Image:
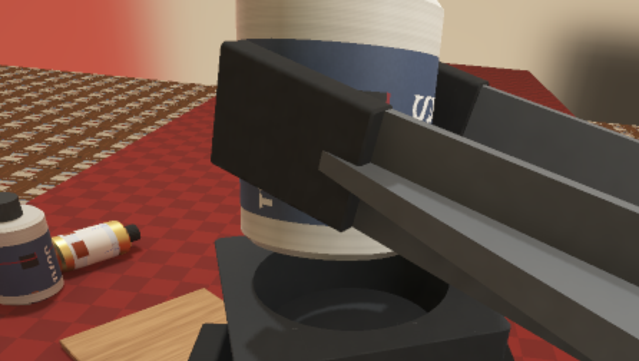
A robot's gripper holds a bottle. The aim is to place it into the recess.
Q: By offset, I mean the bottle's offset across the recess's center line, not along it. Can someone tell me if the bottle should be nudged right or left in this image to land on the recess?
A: It should be nudged right.
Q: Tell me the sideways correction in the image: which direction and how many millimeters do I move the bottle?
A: Right, 6 mm
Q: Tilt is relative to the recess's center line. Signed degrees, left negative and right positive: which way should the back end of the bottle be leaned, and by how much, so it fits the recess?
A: -4°
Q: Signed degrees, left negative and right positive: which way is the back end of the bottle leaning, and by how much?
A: +4°
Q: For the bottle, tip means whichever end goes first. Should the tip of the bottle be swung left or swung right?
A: It should be swung right.
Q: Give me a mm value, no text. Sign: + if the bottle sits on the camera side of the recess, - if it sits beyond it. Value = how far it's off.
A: -4
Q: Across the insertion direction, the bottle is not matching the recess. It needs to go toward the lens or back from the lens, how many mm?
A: Toward the lens, 4 mm.
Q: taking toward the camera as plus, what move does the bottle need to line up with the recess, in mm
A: +4 mm
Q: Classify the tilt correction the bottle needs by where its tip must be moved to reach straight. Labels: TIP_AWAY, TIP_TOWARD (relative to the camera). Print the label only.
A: TIP_AWAY
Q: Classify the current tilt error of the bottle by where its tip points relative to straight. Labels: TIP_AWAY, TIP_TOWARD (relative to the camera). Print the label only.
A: TIP_TOWARD
